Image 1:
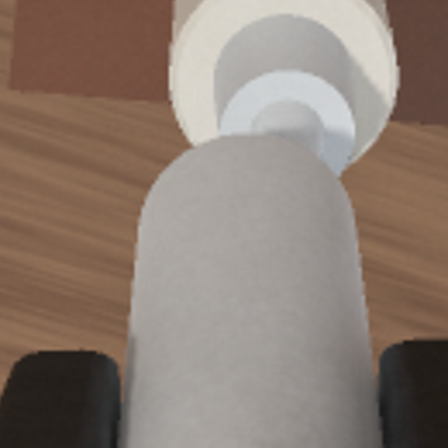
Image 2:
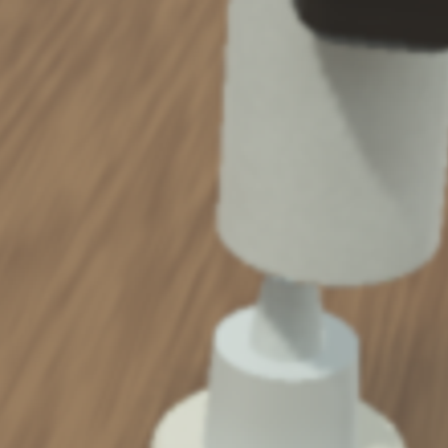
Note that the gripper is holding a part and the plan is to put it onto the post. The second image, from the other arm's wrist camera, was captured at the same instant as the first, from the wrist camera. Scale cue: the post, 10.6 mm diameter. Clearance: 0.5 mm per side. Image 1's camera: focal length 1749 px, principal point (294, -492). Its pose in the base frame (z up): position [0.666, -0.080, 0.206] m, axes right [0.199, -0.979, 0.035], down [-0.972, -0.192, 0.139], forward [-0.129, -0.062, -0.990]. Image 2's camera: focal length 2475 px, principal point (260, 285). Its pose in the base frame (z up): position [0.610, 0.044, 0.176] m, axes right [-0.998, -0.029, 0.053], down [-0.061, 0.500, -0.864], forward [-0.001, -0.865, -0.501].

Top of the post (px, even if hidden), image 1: (289, 174)
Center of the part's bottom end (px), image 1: (247, 233)
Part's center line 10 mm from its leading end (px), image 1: (248, 327)
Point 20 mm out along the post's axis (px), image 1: (301, 361)
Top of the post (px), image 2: (291, 271)
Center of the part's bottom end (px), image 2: (328, 233)
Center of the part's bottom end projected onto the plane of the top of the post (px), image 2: (323, 293)
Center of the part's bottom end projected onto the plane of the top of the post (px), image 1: (246, 197)
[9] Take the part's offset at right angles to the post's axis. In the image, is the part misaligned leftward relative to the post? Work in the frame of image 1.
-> Yes
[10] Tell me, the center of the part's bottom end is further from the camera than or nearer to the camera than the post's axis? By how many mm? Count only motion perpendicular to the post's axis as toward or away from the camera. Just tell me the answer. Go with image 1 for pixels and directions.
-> Further, 1.5 mm
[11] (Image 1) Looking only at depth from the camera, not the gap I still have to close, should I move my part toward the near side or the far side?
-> Toward the near side.
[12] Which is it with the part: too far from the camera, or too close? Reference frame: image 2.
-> Too close to the camera, 2.5 mm.
